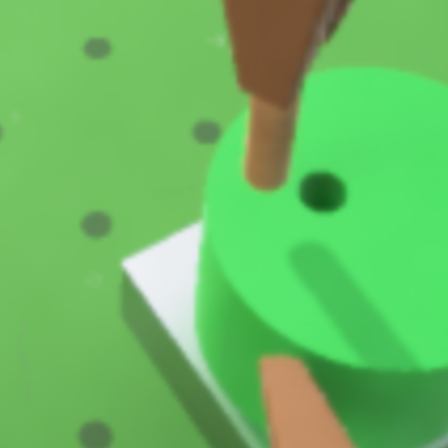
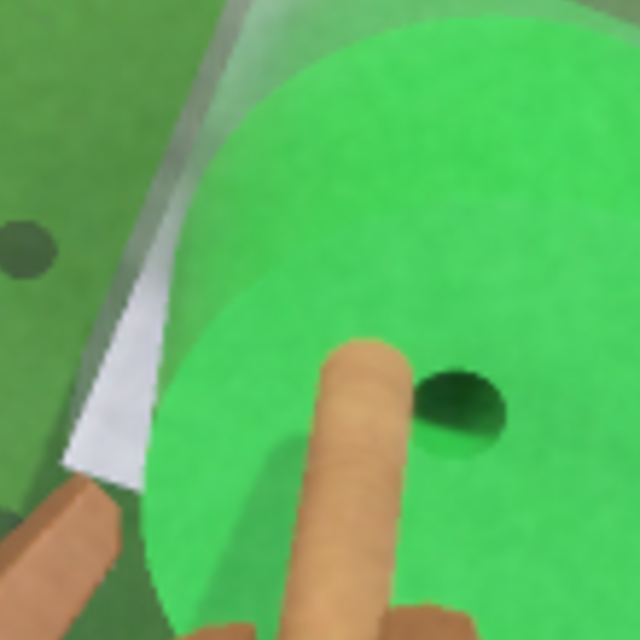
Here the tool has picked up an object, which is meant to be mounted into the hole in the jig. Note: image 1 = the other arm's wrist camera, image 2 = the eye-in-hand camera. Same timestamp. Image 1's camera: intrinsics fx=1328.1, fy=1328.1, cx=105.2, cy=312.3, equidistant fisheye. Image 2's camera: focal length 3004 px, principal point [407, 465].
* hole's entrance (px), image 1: [322, 192]
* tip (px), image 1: [265, 172]
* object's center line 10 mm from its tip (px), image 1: [273, 120]
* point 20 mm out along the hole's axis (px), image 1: [349, 80]
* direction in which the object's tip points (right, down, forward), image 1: [0.03, 0.43, 0.90]
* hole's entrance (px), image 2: [454, 415]
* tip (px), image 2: [366, 381]
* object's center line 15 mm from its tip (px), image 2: [345, 537]
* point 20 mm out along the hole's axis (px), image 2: [460, 622]
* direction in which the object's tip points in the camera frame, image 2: [0.06, -0.53, 0.85]
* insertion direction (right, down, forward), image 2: [0.00, -0.52, 0.85]
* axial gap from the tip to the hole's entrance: 5.0 mm
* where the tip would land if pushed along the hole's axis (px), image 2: [367, 335]
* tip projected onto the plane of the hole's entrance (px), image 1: [261, 197]

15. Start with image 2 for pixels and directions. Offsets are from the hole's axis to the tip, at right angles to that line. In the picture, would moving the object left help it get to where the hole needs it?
No

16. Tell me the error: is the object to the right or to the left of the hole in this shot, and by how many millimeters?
To the left, 4.7 millimeters

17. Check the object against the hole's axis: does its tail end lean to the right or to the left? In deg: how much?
3° left

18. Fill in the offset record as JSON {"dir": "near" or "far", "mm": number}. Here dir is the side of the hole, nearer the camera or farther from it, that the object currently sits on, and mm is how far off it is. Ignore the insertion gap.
{"dir": "near", "mm": 5.1}

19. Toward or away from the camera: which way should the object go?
Away from the camera

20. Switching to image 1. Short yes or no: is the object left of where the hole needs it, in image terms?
Yes
